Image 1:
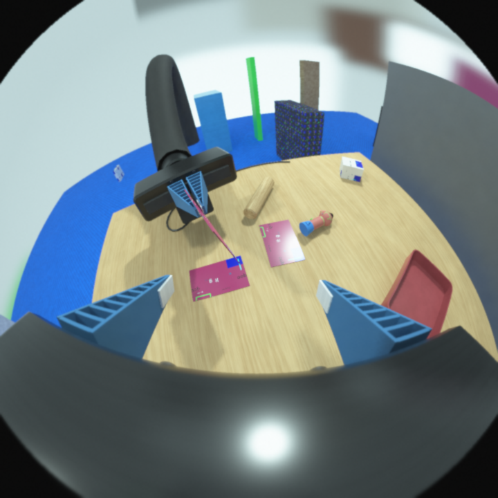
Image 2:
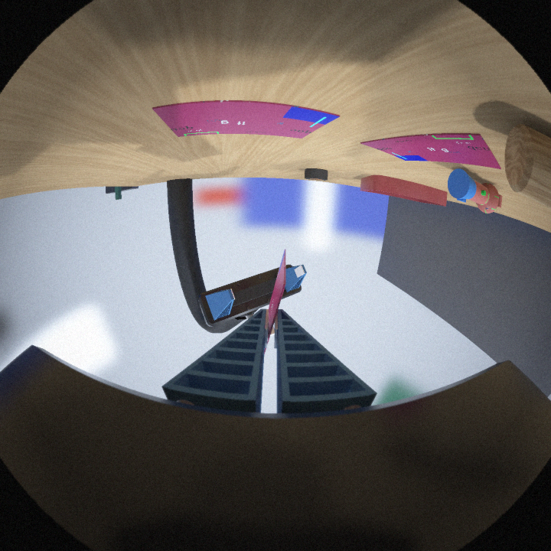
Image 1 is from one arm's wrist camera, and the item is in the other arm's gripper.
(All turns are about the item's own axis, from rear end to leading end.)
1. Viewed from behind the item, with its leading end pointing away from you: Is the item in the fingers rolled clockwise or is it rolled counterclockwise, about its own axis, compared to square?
clockwise

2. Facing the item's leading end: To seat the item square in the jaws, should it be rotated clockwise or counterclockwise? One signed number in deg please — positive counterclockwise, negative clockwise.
-12

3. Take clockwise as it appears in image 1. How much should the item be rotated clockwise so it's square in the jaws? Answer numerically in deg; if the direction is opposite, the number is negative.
12

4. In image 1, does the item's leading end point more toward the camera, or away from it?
toward
